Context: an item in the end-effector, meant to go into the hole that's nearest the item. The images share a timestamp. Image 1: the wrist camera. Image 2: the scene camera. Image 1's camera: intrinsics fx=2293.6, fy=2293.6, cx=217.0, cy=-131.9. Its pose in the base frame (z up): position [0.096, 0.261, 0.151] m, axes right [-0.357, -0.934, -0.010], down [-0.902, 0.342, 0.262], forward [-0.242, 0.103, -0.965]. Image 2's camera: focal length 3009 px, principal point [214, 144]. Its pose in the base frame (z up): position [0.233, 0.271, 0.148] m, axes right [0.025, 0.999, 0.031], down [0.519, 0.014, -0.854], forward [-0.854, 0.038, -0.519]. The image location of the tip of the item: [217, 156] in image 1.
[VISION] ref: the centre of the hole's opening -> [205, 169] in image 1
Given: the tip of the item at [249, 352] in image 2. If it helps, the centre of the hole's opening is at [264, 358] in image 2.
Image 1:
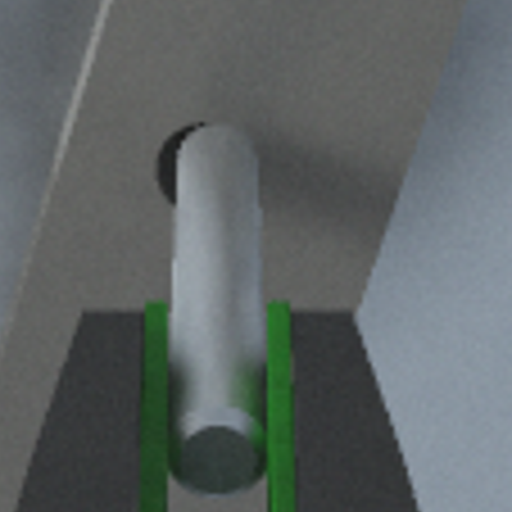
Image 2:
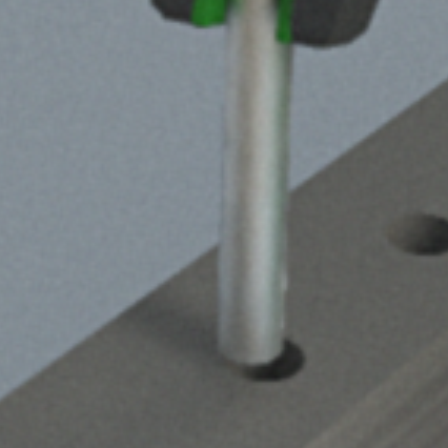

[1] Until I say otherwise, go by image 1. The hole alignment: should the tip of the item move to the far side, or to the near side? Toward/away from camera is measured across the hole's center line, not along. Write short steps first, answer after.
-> Image 1: tip at [217, 156], hole at [205, 169]
Image 2: tip at [249, 352], hole at [264, 358]
Let g be the gap along the axis, d the offset away from image 1's camera, and s the offset to the right in image 1
s ≈ 0.7 mm
In image 1 it looks -0.9 mm out along the axis: 0.39 g + 0.92 d - 0.01 s = -0.9
In image 2 it looks 0.4 mm out along the axis: 0.82 g + 0.55 d + 0.19 s = 0.4
Solving: g = 1.4 mm, d = -1.5 mm
Answer: Far side
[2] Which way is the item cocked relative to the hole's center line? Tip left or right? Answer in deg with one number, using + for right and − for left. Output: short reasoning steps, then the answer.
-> Tip at [217, 156]
30 mm back along its center line: [217, 383]
If it were straight, that would be at [211, 383]
The difference has a component of 6.1 px right
At about 19.7 px/mm, that's 6.1 / 19.7 = 0.3 mm
Its tail end leans asin(0.3 / 30) = 1° that way, so its tip points left
Answer: -1
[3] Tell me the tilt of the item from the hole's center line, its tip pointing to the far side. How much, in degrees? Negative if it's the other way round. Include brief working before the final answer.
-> If it were straight, the item would be seen about 22° from end-on
It's seen about 22° from end-on
Its tail end leans 22 - 22 = 0°
Answer: 0
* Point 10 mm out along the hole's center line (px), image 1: [202, 234]
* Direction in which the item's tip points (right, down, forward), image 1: [0.00, -0.26, 0.96]
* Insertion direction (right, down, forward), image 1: [0.01, -0.26, 0.96]
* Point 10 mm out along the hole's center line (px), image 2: [269, 249]
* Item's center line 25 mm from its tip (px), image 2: [258, 68]
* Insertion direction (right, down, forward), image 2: [-0.03, 0.85, 0.52]
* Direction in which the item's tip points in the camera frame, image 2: [-0.02, 0.86, 0.52]
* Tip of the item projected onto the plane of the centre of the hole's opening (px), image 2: [248, 365]
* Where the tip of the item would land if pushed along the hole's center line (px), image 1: [217, 149]
